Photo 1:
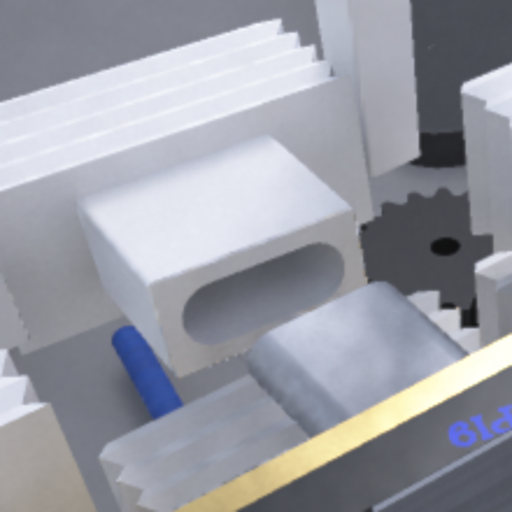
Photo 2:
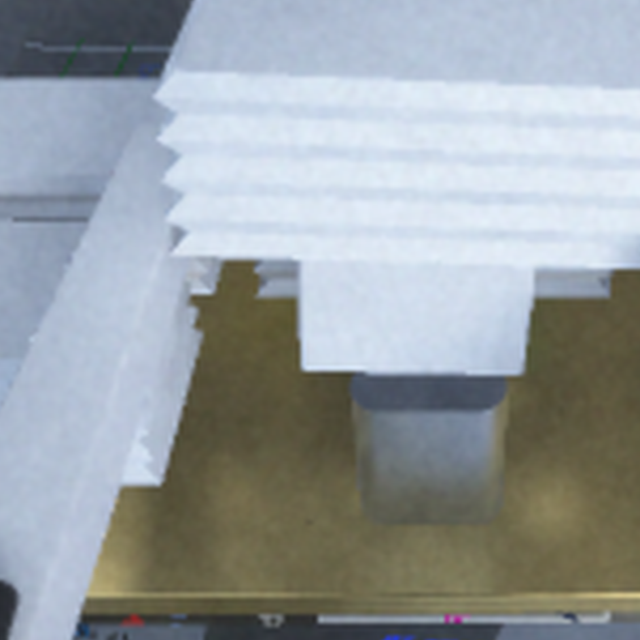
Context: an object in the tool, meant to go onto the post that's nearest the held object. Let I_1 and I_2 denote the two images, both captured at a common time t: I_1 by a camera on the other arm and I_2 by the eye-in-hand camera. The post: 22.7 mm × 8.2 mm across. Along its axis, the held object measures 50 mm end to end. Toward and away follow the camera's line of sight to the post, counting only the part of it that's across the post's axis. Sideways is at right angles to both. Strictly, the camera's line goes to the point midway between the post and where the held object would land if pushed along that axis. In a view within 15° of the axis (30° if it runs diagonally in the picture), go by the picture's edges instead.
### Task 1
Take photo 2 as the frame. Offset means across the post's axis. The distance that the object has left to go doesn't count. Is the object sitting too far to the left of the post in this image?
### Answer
Yes

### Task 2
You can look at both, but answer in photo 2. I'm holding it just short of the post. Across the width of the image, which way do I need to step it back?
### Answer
To the right.

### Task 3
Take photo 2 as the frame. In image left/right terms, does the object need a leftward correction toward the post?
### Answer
No

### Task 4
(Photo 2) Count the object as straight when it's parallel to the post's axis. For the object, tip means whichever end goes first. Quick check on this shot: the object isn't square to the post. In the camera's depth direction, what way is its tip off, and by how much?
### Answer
Toward the camera, 3°

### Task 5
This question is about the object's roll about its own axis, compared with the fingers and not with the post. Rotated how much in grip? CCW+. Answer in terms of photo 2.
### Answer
+2°

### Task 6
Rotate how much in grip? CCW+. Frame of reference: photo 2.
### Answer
-2°

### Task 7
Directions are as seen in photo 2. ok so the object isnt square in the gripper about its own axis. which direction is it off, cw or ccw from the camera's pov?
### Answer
ccw

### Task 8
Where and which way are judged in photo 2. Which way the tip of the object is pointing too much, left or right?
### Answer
It points too much to the left.

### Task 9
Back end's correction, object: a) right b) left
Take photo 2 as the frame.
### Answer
b
